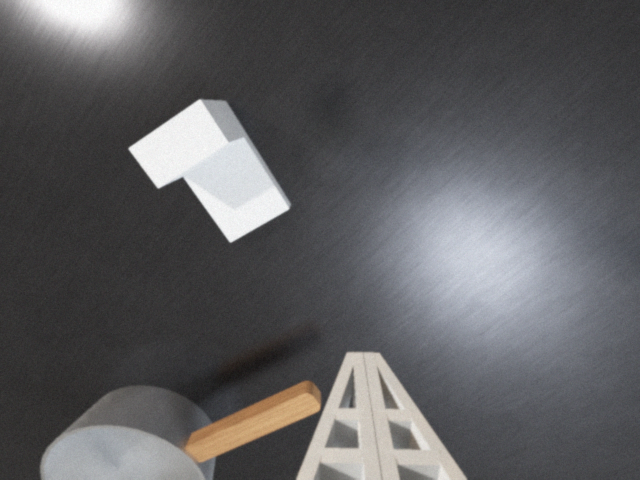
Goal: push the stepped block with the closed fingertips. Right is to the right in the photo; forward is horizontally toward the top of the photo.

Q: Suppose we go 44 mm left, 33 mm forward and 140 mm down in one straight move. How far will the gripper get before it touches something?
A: All the way
